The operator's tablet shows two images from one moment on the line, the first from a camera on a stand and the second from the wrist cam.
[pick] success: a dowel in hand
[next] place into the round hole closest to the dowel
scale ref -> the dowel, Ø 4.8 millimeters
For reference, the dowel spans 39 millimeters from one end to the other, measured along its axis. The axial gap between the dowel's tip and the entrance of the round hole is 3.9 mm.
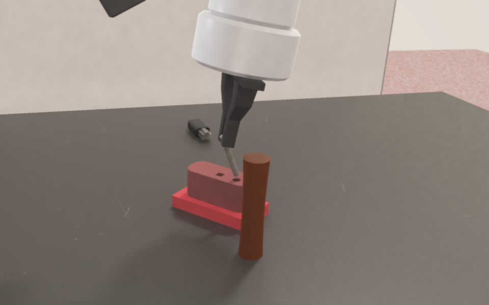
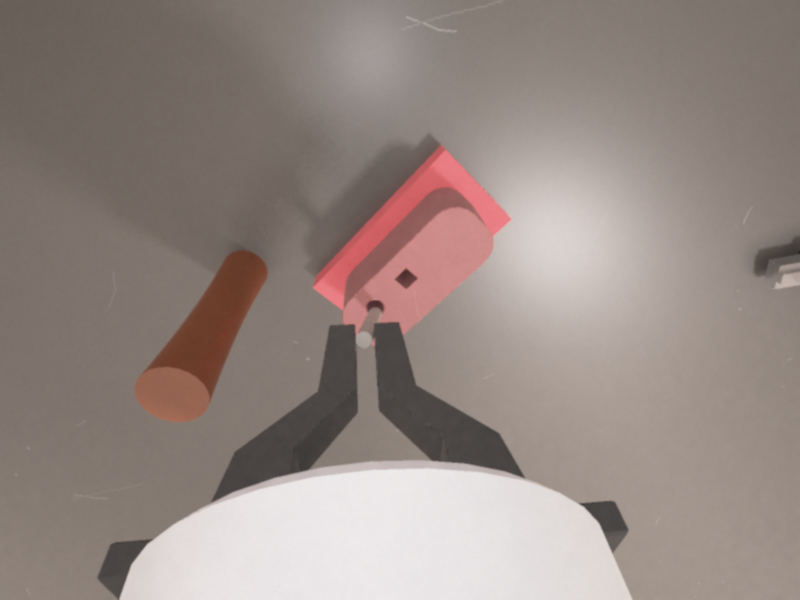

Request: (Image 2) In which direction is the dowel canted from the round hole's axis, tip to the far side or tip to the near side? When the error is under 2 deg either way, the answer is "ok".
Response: Far side

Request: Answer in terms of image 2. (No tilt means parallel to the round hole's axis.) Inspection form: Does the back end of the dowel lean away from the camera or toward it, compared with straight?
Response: The back end leans 21° toward the camera.

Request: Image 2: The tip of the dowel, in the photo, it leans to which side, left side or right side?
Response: right
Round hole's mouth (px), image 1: x=236, y=179
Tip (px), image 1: x=236, y=175
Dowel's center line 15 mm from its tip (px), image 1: x=231, y=160
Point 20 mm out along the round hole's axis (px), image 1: x=237, y=157
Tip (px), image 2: x=375, y=313
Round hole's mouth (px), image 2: x=375, y=308
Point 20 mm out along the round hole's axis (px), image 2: x=375, y=339
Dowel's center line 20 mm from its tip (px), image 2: x=370, y=325
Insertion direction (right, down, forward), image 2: [-0.05, -0.48, 0.88]
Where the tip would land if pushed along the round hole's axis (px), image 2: x=375, y=308
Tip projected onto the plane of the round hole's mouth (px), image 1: x=236, y=179
